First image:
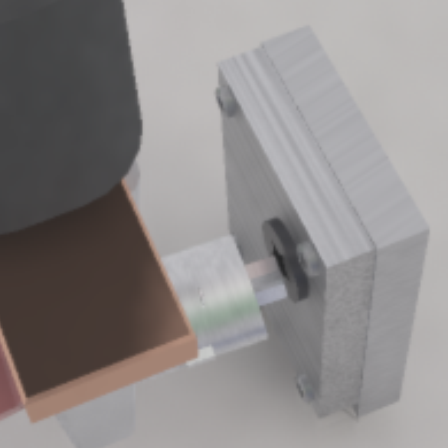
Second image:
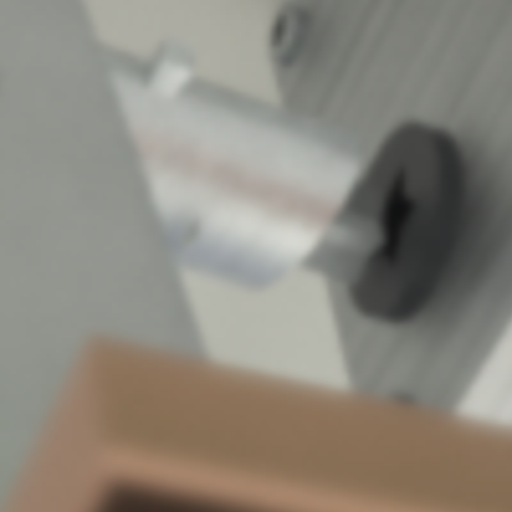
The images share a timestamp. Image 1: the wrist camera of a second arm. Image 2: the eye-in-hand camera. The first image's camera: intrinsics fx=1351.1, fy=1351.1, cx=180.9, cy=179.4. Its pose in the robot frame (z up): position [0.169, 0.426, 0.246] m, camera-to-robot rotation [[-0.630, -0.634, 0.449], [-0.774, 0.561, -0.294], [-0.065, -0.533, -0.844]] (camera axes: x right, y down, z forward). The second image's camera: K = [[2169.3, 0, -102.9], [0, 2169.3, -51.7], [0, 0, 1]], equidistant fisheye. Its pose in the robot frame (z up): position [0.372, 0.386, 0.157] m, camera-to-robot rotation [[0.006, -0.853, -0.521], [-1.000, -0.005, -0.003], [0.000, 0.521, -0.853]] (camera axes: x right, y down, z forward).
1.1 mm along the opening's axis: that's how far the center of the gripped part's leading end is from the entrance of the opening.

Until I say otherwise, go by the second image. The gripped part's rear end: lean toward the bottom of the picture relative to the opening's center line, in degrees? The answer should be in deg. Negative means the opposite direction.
-4.7

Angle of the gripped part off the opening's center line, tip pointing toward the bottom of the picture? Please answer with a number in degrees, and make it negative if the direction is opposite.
+4.7

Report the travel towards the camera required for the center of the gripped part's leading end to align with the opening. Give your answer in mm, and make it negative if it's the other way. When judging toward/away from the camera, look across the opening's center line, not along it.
+2

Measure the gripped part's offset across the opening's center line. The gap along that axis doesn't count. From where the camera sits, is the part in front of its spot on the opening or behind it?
behind

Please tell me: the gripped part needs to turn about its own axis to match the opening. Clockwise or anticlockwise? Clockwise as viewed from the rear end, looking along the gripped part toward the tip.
anticlockwise

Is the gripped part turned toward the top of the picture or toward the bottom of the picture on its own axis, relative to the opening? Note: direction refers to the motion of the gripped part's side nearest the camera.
down
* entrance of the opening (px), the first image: [279, 262]
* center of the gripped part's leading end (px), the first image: [279, 275]
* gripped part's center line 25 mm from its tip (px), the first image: [155, 317]
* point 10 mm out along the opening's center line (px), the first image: [231, 280]
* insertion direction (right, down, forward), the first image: [0.93, -0.35, 0.15]
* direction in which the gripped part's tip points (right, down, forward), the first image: [0.95, -0.32, 0.07]
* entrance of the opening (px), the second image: [390, 219]
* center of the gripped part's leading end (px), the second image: [366, 237]
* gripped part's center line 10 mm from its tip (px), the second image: [259, 201]
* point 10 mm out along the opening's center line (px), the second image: [281, 192]
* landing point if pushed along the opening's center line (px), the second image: [377, 240]
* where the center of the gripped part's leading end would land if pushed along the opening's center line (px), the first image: [285, 272]
